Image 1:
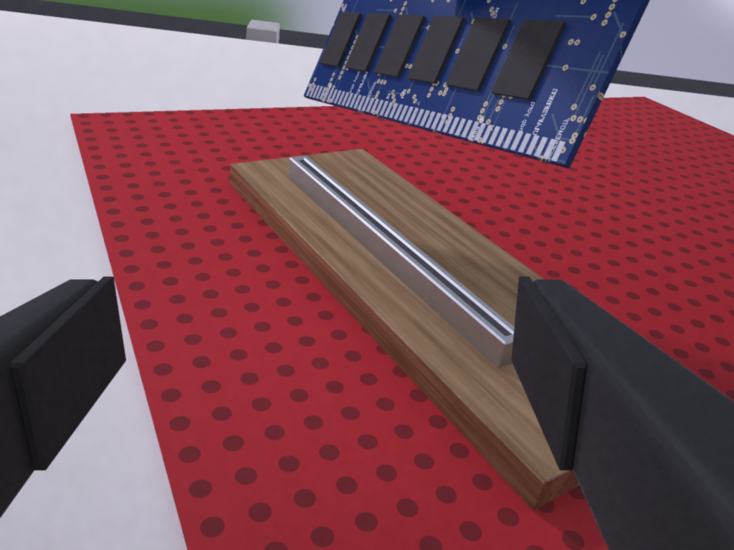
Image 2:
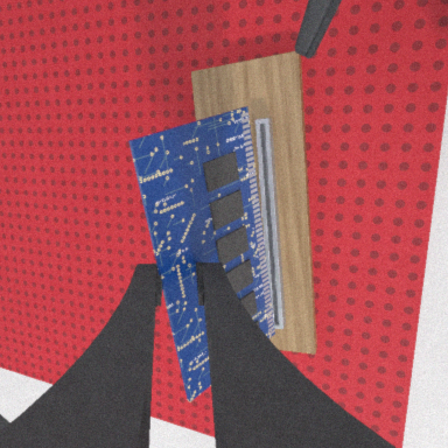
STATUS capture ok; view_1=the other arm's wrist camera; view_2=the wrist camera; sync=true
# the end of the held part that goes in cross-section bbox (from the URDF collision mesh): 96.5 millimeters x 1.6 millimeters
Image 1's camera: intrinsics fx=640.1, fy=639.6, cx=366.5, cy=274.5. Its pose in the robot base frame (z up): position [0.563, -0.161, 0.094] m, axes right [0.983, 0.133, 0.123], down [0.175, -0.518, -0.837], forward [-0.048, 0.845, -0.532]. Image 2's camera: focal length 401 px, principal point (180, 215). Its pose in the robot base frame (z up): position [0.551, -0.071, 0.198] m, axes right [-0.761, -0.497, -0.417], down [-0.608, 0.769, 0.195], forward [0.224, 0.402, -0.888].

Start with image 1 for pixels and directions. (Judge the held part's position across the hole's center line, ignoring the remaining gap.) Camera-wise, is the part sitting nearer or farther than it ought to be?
nearer

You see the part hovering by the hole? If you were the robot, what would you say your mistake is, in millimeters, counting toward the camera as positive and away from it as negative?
+7.3 mm

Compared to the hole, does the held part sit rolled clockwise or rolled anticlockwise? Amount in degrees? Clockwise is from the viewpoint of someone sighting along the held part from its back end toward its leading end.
3 deg clockwise

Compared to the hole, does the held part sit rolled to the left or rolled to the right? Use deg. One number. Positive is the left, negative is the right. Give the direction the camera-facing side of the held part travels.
3

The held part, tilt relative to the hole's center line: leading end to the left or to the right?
left

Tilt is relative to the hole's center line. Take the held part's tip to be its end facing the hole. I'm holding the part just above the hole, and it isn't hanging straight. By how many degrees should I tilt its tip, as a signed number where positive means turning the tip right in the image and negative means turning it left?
15°

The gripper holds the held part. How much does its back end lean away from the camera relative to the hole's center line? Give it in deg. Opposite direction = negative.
26

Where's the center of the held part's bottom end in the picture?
(402, 123)

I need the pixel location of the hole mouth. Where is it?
(385, 229)

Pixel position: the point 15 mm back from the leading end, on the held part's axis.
(430, 61)

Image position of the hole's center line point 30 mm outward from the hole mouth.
(402, 119)

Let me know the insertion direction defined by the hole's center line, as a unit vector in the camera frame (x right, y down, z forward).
[-0.12, 0.84, 0.53]

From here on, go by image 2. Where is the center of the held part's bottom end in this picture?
(261, 231)

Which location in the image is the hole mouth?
(269, 228)

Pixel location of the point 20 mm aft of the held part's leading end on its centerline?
(225, 251)

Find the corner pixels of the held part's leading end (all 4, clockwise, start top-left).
(245, 113), (248, 113), (275, 329), (272, 327)

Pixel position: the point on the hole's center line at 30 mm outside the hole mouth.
(253, 245)

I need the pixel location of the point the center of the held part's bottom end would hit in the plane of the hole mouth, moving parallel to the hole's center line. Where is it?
(277, 215)

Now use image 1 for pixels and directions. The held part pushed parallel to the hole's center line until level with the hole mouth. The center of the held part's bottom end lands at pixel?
(383, 242)

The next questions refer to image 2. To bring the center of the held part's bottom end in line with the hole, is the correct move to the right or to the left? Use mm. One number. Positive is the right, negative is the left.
-3.6

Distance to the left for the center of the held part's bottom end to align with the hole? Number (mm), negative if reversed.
3.6
